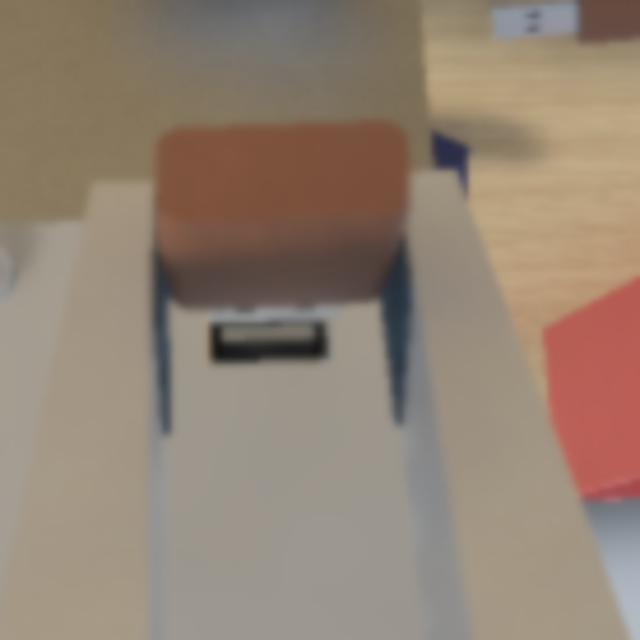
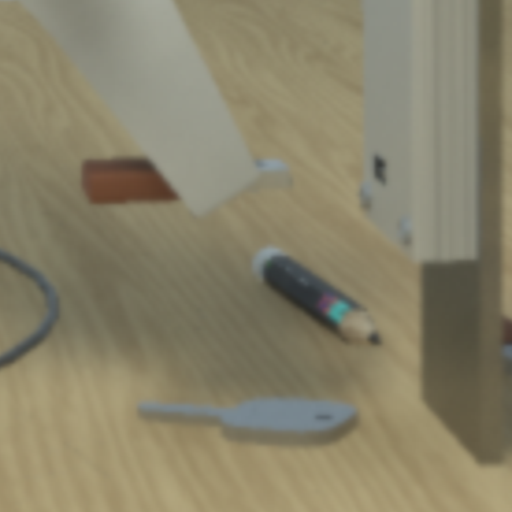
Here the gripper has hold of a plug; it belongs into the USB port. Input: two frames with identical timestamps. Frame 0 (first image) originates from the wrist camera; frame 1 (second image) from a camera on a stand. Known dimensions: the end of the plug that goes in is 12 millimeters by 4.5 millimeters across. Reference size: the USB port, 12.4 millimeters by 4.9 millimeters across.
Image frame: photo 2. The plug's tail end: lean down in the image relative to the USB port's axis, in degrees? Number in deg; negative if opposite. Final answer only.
0
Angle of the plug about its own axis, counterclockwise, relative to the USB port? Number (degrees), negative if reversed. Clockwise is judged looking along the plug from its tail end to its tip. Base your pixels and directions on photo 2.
0
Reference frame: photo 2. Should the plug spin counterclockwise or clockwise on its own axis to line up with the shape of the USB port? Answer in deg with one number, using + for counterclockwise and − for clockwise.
0
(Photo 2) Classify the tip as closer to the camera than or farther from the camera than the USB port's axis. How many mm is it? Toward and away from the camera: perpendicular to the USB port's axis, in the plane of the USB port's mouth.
0.0 mm
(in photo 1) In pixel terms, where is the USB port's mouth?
(268, 339)
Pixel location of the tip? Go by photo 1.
(272, 297)
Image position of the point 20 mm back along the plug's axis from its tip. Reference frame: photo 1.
(276, 247)
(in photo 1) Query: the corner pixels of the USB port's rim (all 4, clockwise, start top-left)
(208, 318), (327, 314), (329, 359), (209, 364)
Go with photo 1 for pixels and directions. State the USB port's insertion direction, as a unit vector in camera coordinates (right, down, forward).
[-0.01, 0.35, 0.94]
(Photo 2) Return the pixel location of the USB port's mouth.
(380, 169)
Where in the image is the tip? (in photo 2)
(285, 174)
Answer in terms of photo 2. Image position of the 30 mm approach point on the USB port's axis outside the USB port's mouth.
(242, 175)
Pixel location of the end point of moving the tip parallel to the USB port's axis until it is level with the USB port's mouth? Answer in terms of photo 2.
(380, 169)
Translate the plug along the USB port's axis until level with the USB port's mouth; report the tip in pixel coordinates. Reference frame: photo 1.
(268, 339)
